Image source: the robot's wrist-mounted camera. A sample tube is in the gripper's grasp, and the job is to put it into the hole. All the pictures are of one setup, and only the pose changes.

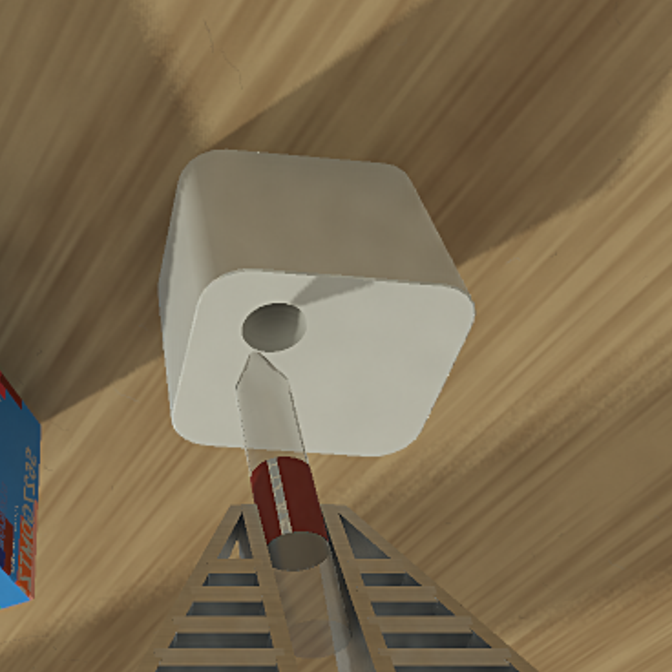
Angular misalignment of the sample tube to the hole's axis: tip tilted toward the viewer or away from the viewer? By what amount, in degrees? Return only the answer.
0°
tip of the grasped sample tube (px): (255, 356)

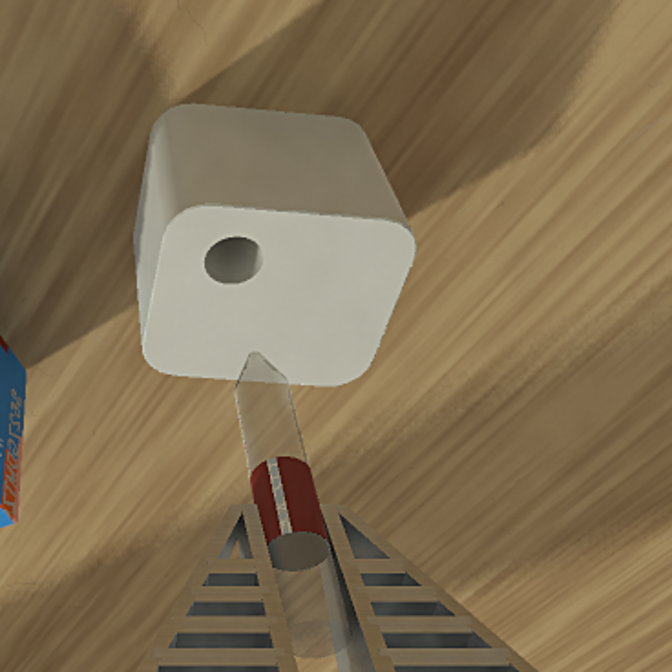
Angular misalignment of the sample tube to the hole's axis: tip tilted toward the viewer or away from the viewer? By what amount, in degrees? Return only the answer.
0°
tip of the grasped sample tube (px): (254, 356)

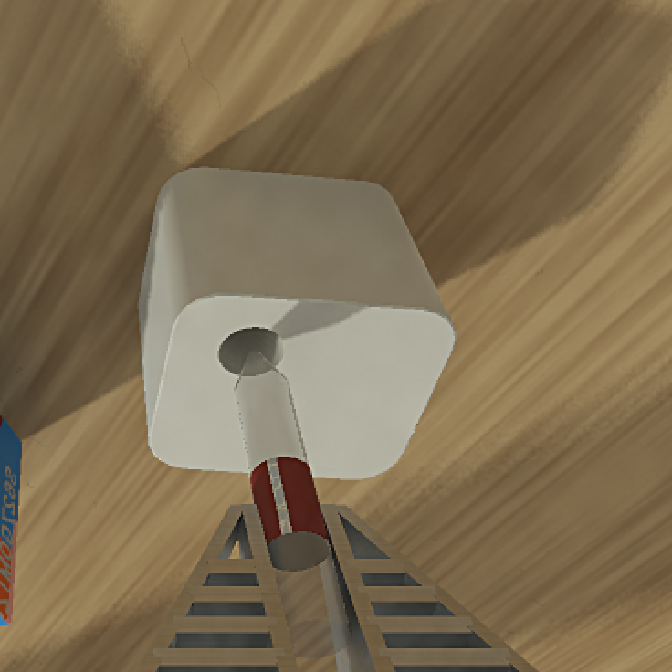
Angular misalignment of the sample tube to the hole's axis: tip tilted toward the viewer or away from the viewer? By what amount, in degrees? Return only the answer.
0°
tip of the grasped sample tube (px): (254, 356)

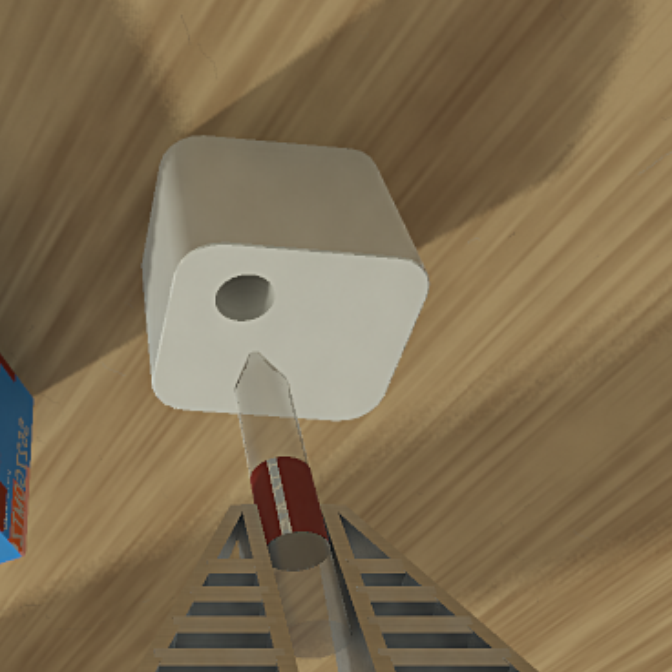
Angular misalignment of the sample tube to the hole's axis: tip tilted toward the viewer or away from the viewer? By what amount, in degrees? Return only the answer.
0°
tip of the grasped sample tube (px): (254, 356)

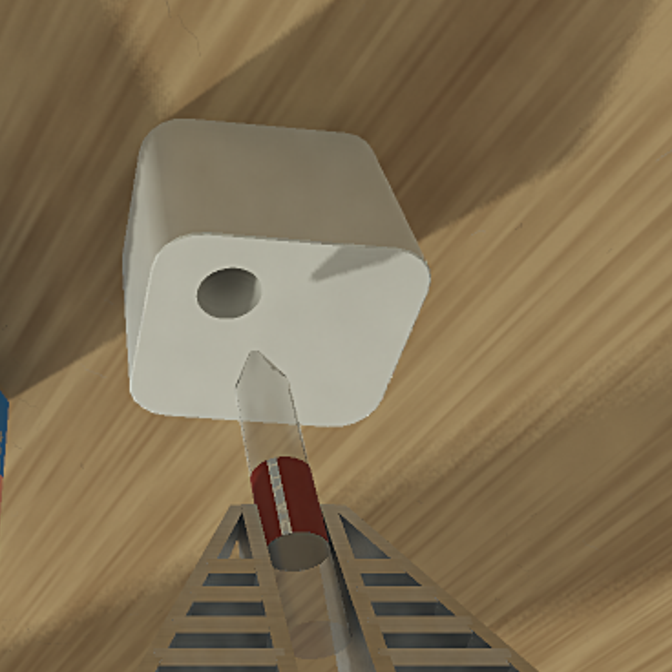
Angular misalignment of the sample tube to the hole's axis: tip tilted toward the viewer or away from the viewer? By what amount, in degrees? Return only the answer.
toward, 1°
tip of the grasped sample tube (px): (254, 355)

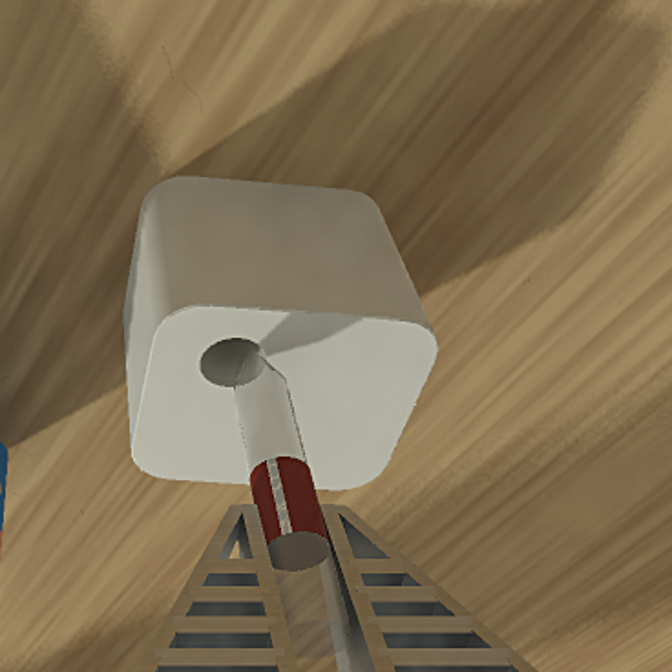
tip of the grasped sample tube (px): (252, 356)

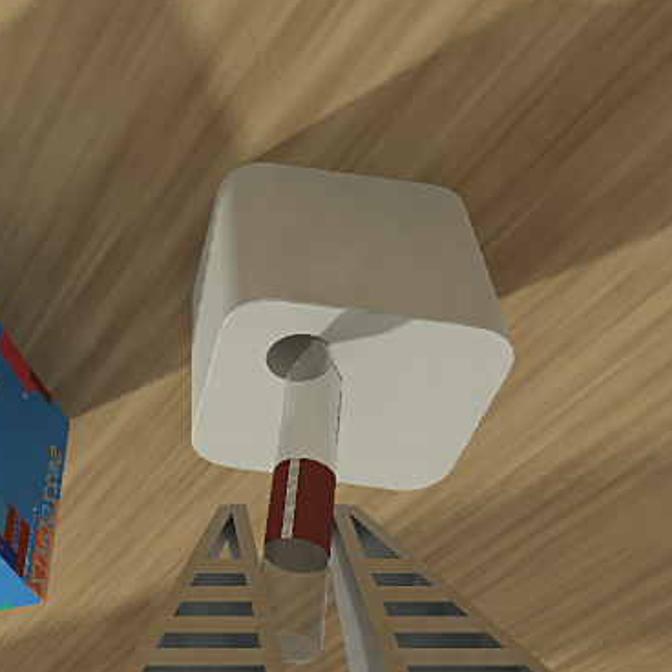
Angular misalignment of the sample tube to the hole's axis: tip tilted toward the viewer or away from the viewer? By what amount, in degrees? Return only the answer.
toward, 2°
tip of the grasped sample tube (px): (318, 344)

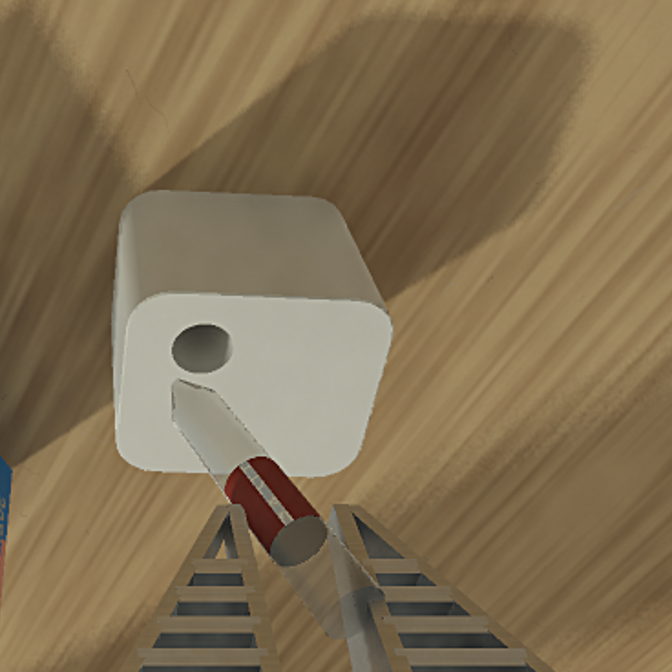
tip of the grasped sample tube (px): (176, 384)
